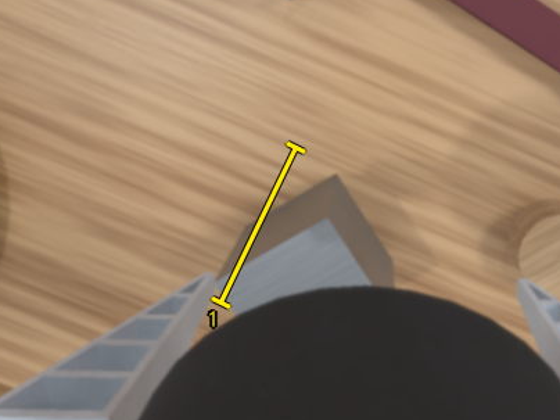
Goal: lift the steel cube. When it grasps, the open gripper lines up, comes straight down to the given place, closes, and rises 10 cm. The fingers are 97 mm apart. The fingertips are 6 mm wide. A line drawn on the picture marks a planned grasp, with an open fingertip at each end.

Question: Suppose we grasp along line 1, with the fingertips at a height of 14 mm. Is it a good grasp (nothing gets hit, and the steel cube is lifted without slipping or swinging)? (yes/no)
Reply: no
